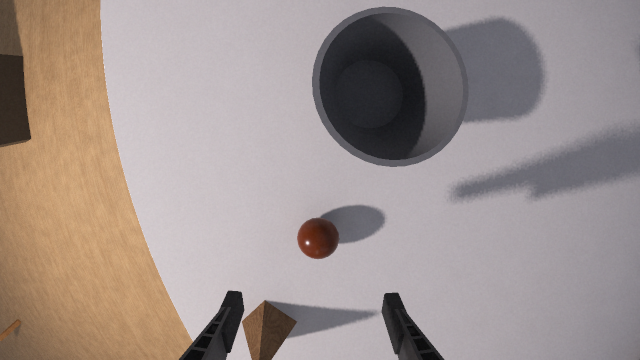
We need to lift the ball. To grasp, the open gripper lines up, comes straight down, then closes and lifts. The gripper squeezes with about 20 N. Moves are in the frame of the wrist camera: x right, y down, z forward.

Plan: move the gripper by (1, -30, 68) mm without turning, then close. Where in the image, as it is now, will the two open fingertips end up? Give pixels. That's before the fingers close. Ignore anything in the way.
(267, 223) and (365, 225)

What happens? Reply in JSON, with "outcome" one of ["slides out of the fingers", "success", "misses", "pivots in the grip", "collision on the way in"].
{"outcome": "slides out of the fingers"}

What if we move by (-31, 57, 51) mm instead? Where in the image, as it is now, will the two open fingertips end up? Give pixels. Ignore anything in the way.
(226, 338) and (321, 343)

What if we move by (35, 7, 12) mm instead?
(313, 306) and (436, 300)

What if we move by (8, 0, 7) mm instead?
(260, 297) and (393, 296)

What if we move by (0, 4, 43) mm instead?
(260, 281) and (368, 282)
